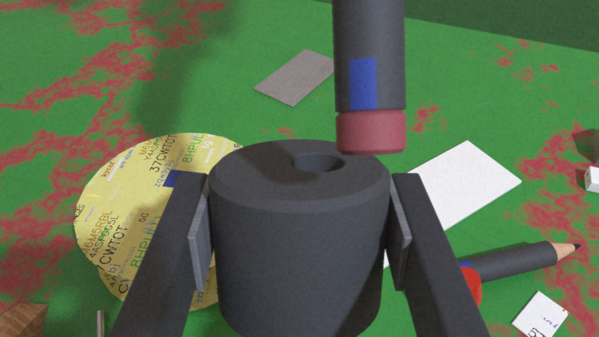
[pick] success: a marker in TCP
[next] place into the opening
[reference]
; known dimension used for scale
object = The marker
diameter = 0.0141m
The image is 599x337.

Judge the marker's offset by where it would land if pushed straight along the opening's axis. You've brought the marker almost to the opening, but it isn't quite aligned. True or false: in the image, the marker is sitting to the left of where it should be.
False

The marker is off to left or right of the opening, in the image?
Right

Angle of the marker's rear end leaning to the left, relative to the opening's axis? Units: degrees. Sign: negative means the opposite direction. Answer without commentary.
4

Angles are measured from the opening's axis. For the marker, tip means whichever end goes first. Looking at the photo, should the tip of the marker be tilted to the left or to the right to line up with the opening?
To the left.

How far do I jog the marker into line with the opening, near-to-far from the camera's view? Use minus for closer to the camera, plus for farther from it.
+40 mm

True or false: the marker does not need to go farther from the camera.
False

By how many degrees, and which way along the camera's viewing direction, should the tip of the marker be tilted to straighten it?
16° away from the camera

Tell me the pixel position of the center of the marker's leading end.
[371, 153]

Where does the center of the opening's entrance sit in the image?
[317, 161]

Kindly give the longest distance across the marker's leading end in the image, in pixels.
60 px

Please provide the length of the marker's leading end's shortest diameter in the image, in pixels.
4 px

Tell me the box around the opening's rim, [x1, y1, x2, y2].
[291, 152, 344, 171]

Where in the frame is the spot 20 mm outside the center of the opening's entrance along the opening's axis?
[318, 96]

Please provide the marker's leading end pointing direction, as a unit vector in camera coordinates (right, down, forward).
[0.04, 1.00, 0.09]

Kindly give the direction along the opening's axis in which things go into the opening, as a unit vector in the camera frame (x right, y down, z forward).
[0.00, 0.93, 0.37]

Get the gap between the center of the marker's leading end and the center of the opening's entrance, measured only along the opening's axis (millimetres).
17 mm

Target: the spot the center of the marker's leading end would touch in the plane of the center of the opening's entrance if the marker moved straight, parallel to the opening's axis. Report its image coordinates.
[366, 228]

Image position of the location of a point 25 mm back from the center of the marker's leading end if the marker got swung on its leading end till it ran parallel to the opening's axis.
[379, 23]

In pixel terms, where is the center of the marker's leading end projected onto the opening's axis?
[318, 105]

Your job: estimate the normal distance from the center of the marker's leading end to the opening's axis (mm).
42 mm
